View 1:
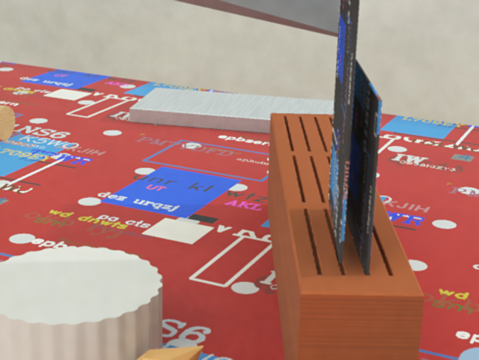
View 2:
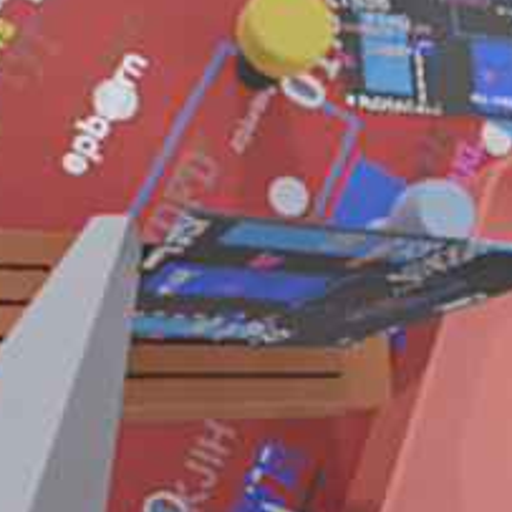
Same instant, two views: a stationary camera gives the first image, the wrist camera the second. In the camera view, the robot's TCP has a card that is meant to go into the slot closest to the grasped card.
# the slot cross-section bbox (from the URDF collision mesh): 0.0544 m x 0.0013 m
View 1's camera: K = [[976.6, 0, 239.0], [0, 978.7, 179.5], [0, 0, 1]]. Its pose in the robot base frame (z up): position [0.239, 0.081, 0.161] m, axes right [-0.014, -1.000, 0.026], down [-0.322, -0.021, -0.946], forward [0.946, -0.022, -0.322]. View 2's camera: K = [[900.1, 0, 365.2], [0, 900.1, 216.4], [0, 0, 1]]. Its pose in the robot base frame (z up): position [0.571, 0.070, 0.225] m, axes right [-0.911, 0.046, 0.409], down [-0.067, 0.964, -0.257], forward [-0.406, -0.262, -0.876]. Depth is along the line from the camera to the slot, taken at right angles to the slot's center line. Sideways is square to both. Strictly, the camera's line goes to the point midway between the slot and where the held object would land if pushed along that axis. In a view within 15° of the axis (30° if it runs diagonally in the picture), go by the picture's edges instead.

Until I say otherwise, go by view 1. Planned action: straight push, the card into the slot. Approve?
Not yet. Roll the card 2.3° counterclockwise, as seen from its rear end. Then slide it straight in.
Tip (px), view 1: (334, 228)
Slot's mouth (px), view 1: (333, 238)
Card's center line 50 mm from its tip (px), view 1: (344, 71)
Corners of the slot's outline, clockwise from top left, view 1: (323, 209), (327, 209), (345, 273), (341, 273)
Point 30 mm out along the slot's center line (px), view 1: (339, 147)
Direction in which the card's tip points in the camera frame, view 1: [-0.03, 0.95, 0.32]
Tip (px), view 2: (220, 338)
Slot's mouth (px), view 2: (216, 341)
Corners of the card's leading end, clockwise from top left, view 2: (88, 329), (338, 342), (338, 347), (88, 334)
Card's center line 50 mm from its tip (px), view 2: (308, 292)
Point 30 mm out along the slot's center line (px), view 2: (261, 317)
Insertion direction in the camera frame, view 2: [-0.41, 0.26, 0.88]
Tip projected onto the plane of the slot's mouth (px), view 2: (216, 341)
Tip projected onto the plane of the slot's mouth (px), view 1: (334, 238)
